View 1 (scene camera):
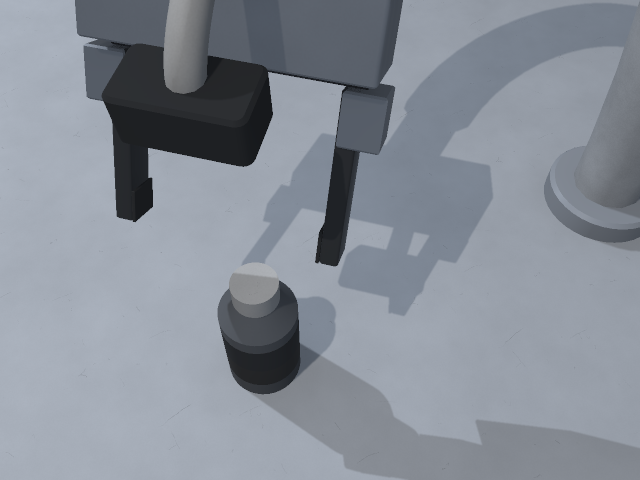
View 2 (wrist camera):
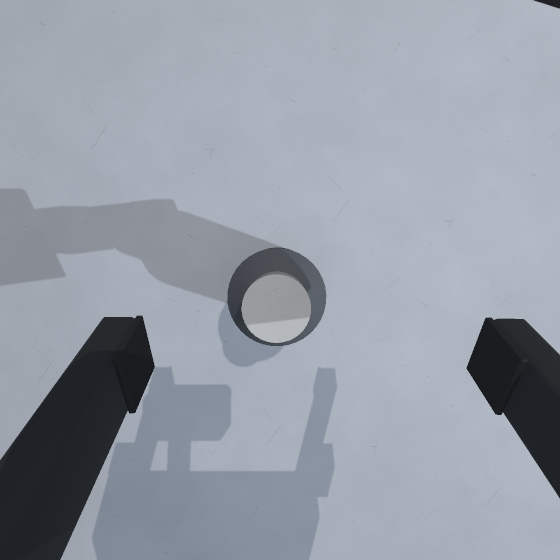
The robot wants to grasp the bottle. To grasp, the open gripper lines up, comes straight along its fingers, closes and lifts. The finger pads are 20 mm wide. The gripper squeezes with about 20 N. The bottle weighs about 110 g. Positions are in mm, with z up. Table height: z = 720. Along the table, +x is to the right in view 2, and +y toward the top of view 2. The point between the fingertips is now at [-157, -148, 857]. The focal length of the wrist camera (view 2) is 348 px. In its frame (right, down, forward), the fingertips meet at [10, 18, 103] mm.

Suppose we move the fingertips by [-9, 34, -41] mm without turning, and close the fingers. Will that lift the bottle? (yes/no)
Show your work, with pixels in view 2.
Open fingertips: [161, 232] and [399, 233]
Their height above the table: 96 mm
Way in: clear.
Between the pads: nothing. They close 4 mm to the side of it.
Answer: no
